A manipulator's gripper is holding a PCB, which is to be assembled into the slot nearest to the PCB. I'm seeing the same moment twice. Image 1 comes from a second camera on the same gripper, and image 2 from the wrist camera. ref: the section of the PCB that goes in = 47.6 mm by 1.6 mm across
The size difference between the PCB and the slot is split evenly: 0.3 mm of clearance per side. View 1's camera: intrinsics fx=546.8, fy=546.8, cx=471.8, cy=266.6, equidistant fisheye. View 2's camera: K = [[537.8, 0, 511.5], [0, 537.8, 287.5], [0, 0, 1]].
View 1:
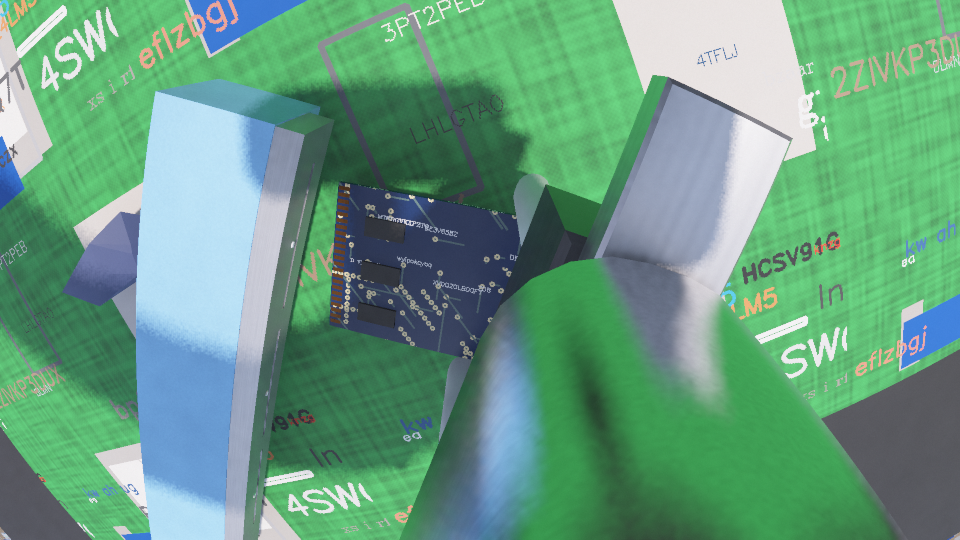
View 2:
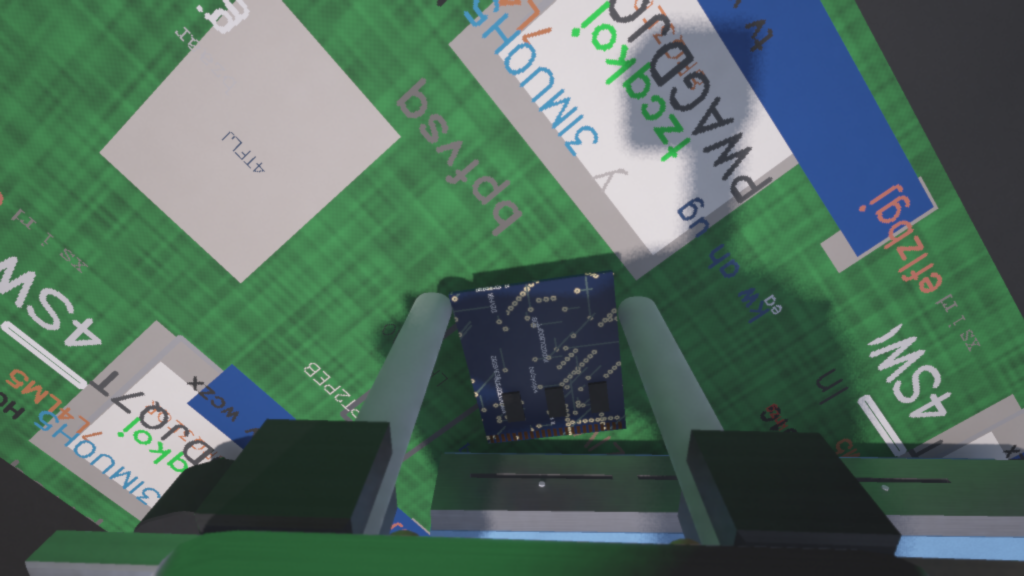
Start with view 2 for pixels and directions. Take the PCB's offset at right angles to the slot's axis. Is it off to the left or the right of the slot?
right
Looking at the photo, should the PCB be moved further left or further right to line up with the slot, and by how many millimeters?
Further left, 5 mm
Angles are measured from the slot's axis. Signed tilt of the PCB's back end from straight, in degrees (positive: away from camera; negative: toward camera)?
-10°
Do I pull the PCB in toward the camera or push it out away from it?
Pull it in toward the camera, 9 mm.
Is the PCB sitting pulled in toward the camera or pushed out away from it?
Pushed out away from the camera, 9 mm.
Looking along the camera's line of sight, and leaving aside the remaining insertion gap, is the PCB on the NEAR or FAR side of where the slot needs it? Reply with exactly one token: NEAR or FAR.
FAR
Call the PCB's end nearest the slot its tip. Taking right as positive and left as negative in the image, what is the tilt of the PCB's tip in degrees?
9°
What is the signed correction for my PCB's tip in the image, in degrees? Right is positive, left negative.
-9°
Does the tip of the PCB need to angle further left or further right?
Further left
